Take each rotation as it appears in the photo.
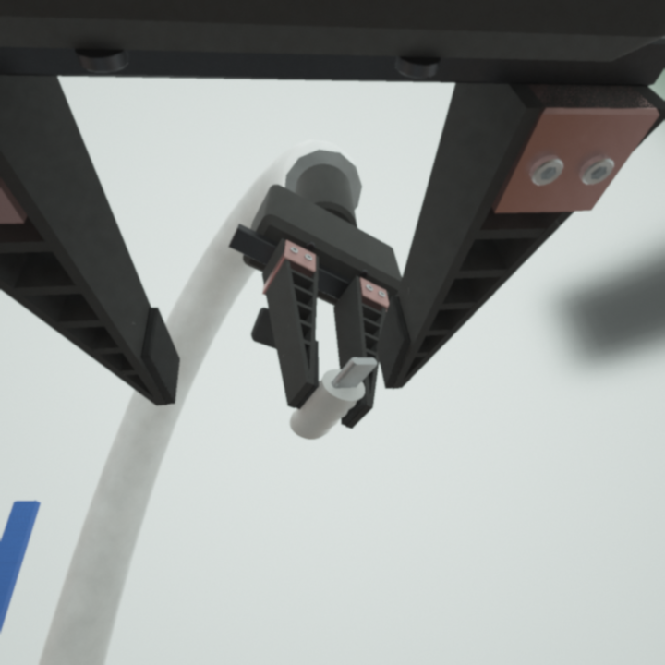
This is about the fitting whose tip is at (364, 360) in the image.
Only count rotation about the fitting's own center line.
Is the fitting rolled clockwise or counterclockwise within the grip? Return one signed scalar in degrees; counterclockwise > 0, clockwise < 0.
26.6
